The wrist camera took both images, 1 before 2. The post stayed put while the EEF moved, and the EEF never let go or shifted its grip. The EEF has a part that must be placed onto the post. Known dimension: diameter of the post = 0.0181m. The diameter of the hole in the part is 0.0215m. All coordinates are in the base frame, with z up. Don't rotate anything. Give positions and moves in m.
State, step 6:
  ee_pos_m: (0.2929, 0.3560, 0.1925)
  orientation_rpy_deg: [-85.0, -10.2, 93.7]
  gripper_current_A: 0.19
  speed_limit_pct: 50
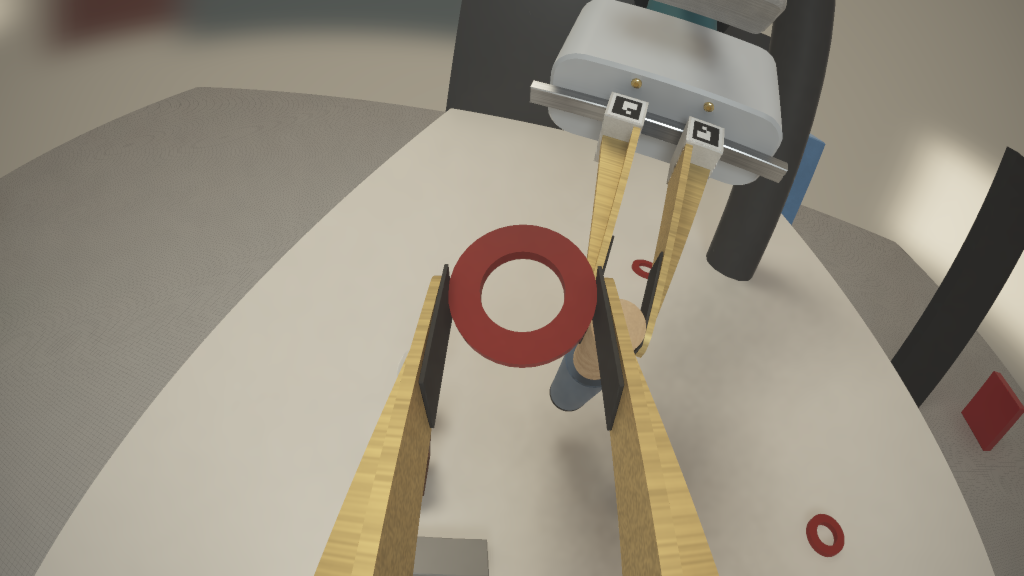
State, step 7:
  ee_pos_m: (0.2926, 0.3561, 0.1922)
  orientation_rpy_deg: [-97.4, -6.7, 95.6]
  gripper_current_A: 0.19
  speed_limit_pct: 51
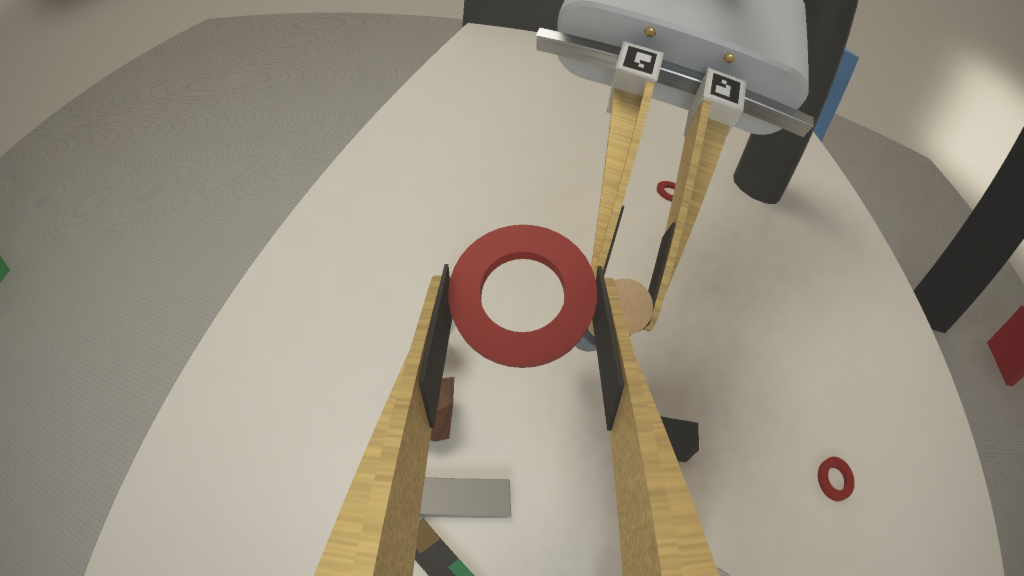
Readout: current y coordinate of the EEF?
0.3561 m

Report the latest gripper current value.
0.19 A

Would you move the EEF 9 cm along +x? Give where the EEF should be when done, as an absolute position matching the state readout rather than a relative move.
(0.3826, 0.3561, 0.1922)
